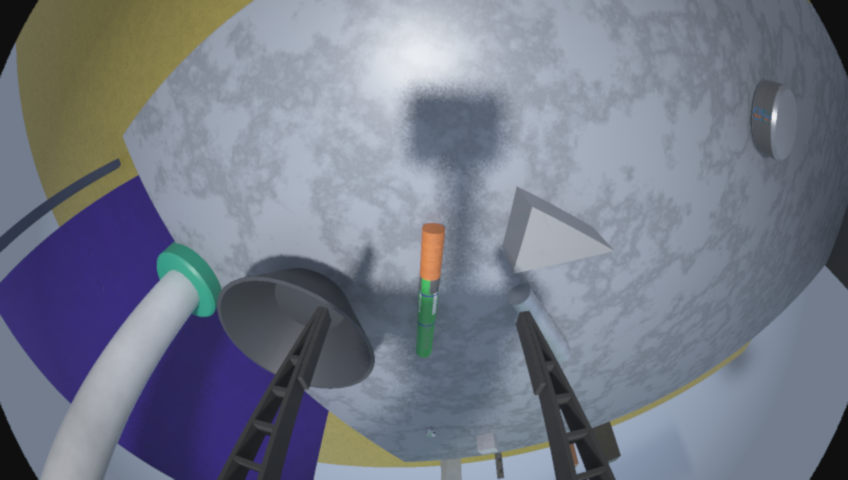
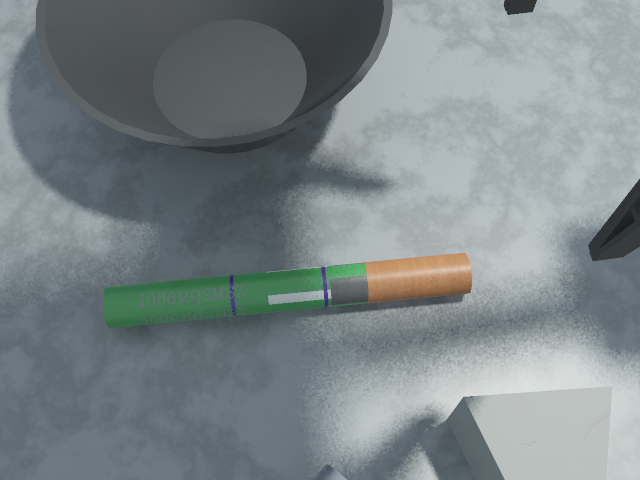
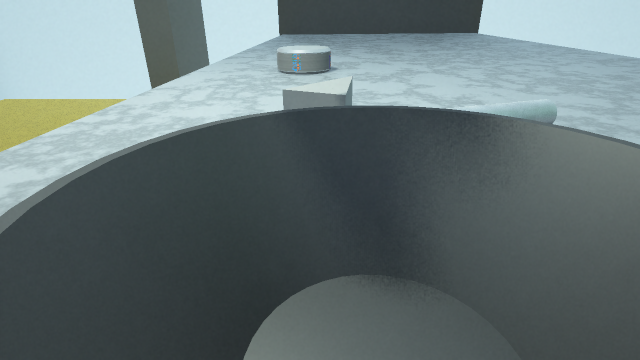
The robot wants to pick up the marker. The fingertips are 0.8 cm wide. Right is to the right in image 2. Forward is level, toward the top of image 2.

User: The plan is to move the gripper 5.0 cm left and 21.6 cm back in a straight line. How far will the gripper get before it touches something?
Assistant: All the way
